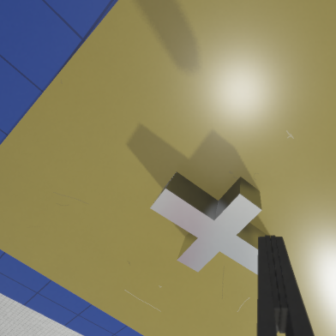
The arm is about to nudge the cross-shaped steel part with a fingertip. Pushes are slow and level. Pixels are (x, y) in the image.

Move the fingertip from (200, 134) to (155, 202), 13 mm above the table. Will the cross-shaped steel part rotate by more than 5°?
Yes.
